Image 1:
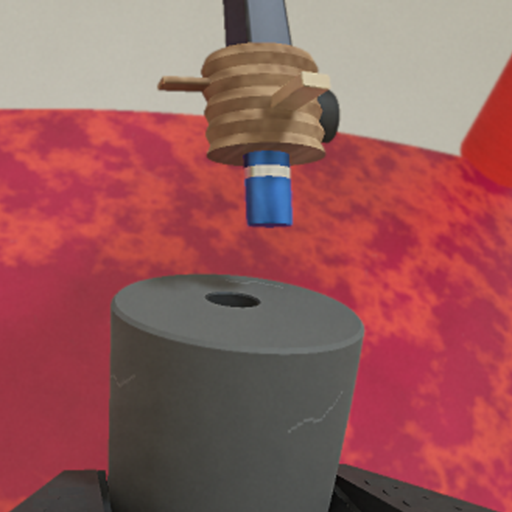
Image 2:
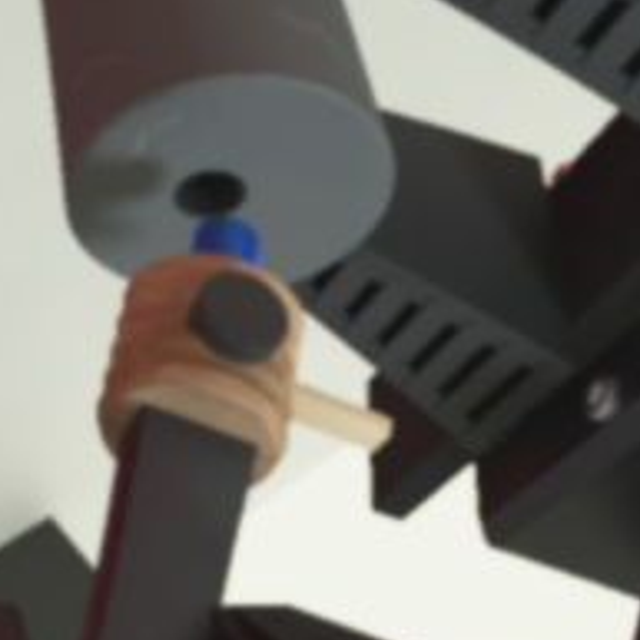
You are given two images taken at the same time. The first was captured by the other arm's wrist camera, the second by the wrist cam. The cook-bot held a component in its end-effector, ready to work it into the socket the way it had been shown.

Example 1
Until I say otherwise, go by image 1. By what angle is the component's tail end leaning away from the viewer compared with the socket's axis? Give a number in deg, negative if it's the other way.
+15

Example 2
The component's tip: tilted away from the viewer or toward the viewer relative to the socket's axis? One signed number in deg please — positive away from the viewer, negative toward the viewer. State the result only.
-15

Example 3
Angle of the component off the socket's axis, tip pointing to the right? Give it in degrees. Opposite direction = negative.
+6

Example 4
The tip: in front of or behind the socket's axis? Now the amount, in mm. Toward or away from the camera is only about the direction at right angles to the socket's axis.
2.7 mm behind

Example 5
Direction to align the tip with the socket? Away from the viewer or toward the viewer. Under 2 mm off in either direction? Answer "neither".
Toward

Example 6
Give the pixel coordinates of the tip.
(269, 225)

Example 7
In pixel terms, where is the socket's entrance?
(232, 299)

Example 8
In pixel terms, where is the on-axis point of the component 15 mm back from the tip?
(261, 96)

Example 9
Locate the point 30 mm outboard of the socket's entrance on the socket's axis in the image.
(246, 24)

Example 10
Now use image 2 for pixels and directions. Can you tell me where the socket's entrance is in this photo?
(209, 195)

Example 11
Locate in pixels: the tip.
(227, 239)

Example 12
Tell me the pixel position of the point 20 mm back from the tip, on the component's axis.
(186, 452)

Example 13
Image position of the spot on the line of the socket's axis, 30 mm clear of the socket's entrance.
(263, 522)

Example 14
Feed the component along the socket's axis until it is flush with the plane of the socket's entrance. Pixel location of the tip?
(212, 159)

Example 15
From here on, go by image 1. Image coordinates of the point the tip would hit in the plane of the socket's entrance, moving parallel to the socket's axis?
(263, 296)
